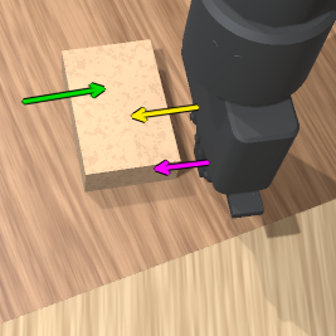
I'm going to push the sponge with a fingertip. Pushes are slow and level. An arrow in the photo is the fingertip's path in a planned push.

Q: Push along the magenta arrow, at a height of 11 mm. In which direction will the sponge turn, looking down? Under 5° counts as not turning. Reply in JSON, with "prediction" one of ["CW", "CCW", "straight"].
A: {"prediction": "CW"}
